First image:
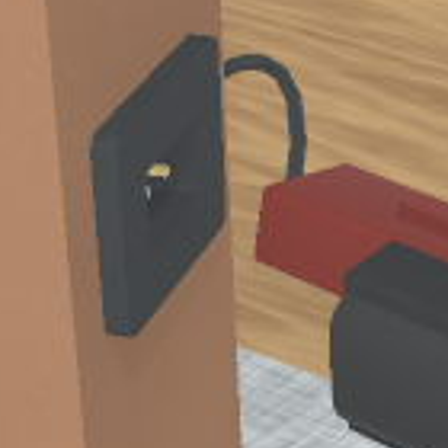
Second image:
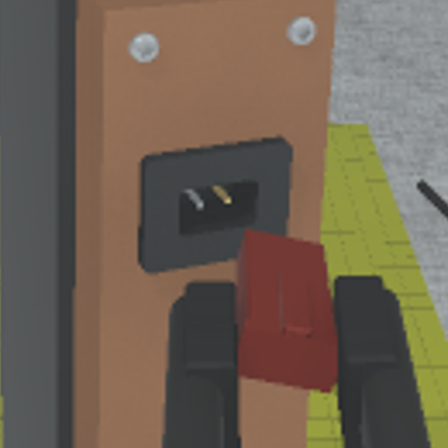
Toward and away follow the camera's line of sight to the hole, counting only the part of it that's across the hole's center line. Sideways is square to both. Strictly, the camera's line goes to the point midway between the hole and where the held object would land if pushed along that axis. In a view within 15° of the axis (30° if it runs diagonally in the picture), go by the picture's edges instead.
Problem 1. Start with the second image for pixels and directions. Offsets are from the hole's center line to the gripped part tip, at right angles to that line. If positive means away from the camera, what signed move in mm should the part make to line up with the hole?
-6.8 mm
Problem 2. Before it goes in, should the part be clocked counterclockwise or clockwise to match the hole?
counterclockwise
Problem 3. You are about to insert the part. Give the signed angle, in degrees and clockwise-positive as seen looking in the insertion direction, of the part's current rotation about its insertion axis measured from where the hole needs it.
+10°
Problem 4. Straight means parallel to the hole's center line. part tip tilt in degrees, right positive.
19
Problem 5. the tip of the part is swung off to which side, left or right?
right
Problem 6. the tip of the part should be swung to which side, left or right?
left
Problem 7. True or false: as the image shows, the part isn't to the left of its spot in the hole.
True
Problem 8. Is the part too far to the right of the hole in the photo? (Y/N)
Y
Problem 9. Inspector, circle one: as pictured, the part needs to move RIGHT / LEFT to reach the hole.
Left
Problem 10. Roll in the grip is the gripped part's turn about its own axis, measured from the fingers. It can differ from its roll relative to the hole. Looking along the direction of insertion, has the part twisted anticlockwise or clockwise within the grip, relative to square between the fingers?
clockwise
